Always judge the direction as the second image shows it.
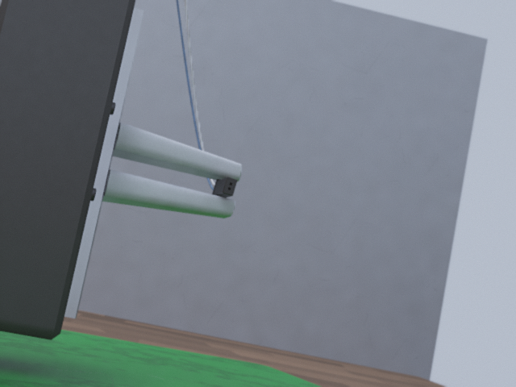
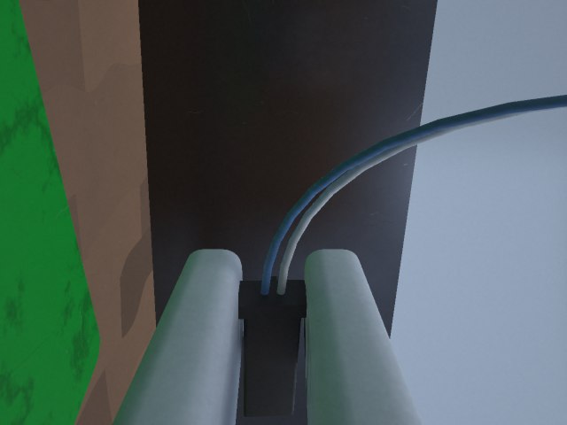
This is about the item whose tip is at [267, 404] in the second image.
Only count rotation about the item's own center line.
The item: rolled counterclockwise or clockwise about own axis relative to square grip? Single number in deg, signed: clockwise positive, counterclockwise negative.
-5.1
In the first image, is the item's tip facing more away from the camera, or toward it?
Toward
